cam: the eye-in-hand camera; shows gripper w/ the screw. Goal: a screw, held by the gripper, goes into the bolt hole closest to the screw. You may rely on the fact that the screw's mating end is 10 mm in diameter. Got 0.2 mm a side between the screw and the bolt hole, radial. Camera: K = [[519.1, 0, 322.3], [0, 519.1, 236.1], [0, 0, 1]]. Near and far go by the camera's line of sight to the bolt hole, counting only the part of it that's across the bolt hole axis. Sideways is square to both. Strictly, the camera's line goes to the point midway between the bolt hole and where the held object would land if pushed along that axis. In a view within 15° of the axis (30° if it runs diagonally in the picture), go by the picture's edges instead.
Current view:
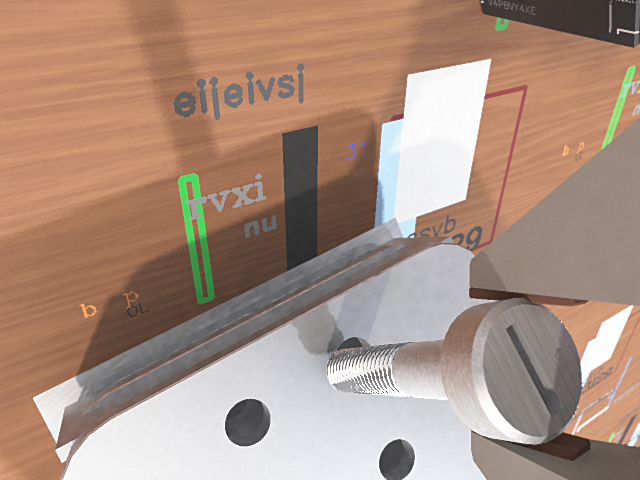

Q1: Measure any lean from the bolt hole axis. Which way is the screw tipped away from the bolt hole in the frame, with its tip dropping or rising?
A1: dropping
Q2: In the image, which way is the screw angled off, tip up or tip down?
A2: Tip down
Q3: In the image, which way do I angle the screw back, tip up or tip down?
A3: Tip up
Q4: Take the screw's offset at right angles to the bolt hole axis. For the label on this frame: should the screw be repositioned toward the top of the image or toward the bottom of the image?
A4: Top
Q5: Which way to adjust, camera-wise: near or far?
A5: Far.
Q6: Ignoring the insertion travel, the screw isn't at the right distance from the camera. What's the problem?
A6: It's too close to the camera.
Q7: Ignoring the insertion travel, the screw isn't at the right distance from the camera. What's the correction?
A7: Move it farther from the camera.
